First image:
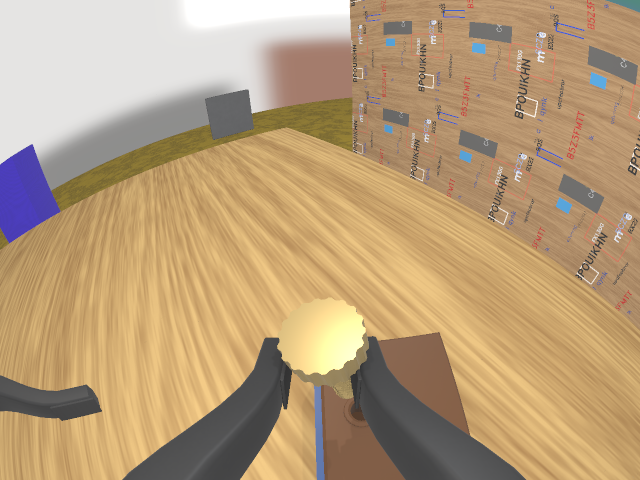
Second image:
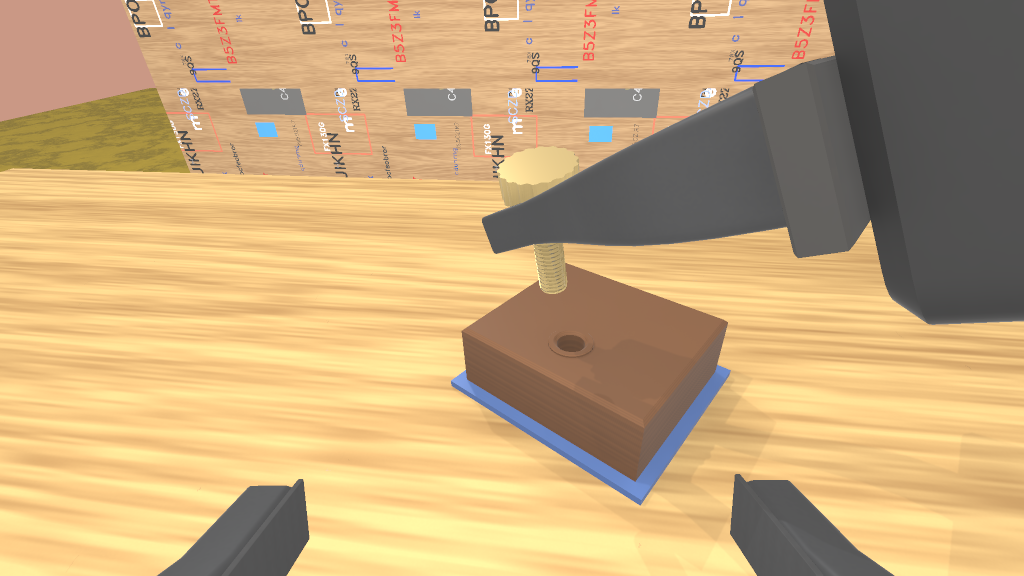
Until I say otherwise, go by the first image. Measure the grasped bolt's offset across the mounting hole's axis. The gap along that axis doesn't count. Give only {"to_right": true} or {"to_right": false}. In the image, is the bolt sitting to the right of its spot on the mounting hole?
{"to_right": false}
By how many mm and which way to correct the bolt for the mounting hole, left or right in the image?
8.6 mm right
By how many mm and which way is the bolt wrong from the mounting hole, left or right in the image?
8.6 mm left
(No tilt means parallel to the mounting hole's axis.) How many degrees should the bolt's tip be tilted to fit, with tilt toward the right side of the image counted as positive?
-11°
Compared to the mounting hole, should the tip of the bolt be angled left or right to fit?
Left.
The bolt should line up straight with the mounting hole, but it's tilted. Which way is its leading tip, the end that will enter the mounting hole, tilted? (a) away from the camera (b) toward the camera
a
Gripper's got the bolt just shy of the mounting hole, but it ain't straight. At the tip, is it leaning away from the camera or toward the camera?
Away
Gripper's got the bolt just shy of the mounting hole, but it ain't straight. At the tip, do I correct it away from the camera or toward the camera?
Toward
